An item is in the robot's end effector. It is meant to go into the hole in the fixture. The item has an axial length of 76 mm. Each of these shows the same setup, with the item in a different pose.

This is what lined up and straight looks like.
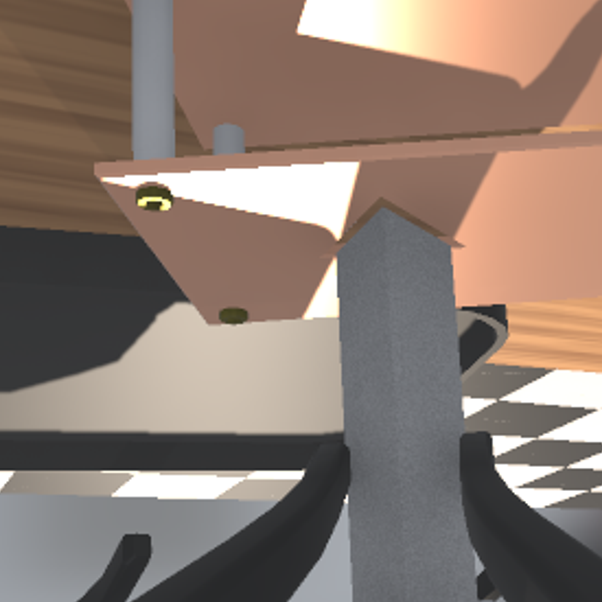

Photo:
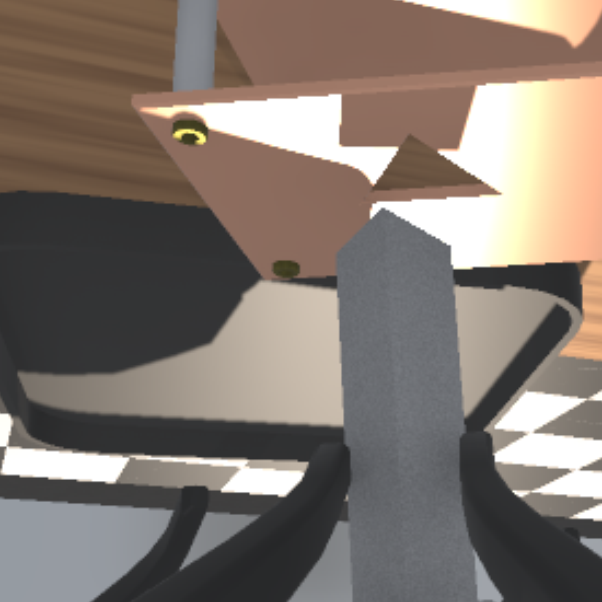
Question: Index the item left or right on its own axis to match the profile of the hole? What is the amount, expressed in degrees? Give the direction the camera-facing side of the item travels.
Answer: Left, 6°

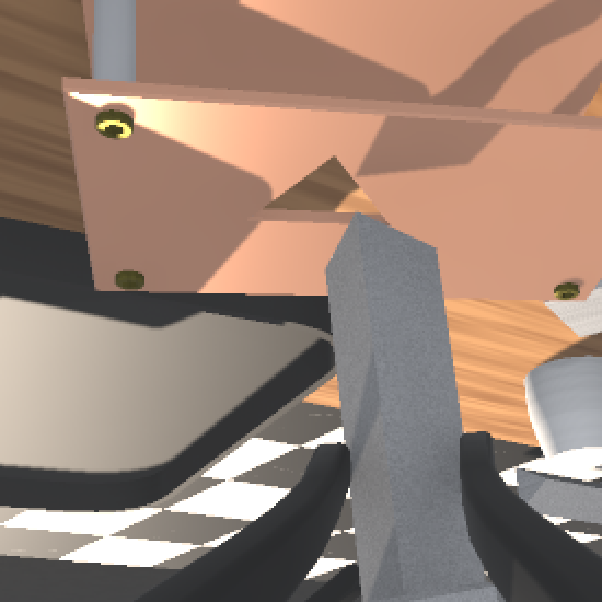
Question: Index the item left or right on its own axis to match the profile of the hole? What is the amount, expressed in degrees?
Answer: Right, 22°

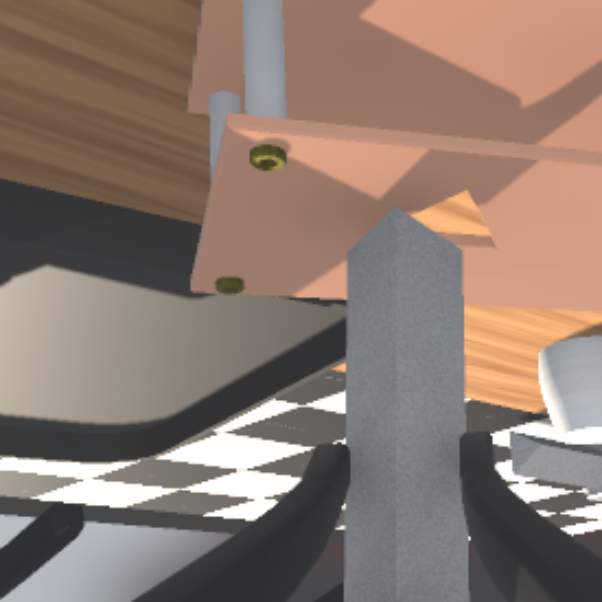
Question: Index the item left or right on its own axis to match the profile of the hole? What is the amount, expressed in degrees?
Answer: Right, 19°

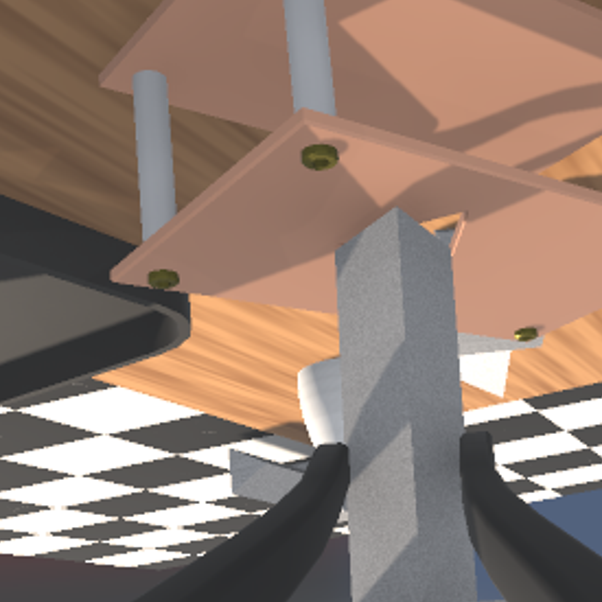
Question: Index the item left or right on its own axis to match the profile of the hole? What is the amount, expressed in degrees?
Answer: Right, 34°

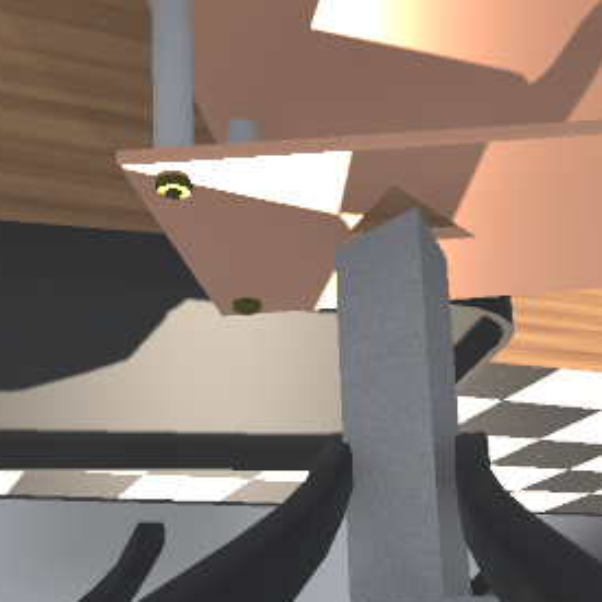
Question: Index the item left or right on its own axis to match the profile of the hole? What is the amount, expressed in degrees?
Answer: Left, 19°
